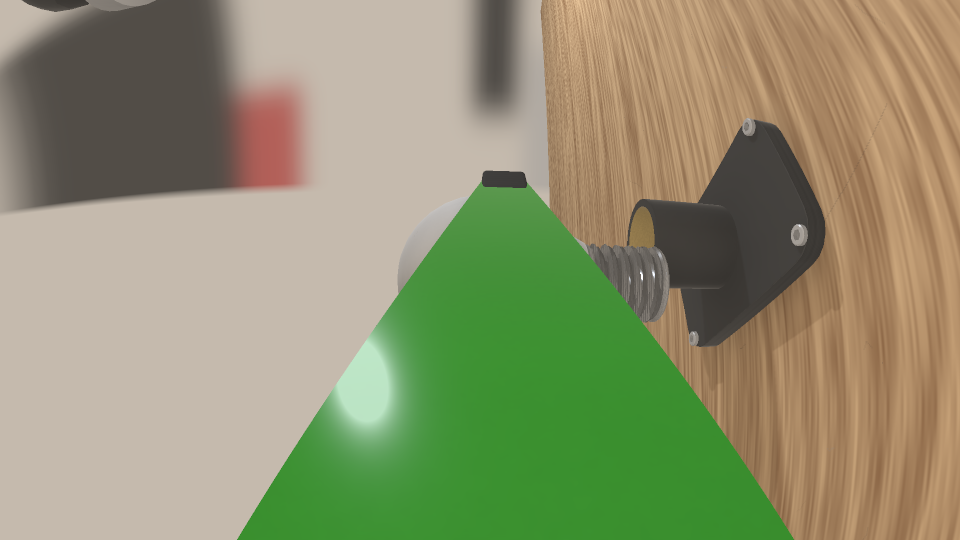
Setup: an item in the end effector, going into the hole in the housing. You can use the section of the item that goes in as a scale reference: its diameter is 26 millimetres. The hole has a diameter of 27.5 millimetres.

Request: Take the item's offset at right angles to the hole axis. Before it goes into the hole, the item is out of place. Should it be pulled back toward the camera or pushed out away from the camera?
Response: Pushed out
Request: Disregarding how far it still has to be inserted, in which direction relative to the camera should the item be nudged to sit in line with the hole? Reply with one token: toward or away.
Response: away
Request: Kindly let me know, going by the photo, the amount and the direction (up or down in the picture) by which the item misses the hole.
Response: Down, 14.5 mm
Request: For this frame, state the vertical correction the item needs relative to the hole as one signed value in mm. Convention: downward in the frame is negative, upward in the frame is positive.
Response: +14.5 mm
